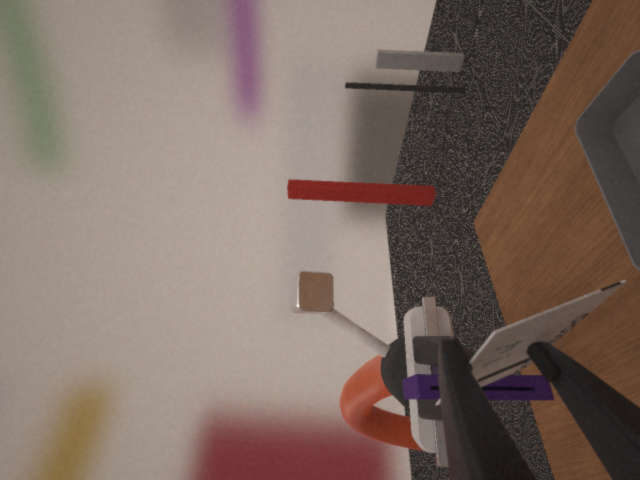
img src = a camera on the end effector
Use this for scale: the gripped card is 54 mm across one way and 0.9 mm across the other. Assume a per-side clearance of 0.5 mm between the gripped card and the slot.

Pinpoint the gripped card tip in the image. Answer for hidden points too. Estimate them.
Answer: (481, 385)

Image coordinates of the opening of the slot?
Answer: (481, 388)

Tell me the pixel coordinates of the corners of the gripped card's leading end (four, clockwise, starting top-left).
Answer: (437, 403), (521, 367), (522, 369), (438, 404)

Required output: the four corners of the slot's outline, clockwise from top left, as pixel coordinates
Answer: (431, 386), (533, 386), (533, 390), (431, 389)

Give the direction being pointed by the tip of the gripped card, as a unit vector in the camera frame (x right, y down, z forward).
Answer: [0.04, 0.64, 0.77]

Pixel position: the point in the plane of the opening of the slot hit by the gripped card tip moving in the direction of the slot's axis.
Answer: (475, 386)

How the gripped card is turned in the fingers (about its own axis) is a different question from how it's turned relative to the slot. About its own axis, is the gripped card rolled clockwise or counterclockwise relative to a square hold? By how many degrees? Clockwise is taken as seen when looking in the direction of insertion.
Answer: 20° counterclockwise

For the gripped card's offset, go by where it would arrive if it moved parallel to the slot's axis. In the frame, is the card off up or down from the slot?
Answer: up

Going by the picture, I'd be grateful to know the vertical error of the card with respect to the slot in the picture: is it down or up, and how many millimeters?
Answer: Up, 1 mm

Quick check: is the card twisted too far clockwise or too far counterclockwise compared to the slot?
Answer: counterclockwise

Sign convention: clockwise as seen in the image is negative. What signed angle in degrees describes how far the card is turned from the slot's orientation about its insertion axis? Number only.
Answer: 21

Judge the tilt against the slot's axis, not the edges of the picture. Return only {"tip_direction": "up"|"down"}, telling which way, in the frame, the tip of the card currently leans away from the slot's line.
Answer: {"tip_direction": "down"}

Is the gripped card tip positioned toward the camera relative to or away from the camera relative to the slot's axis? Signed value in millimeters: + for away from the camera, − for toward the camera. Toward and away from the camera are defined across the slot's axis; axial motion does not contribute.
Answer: -3

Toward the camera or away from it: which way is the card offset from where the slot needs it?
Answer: Toward

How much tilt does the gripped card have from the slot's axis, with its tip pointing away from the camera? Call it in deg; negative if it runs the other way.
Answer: -3

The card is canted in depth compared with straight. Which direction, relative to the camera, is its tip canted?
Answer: Toward the camera
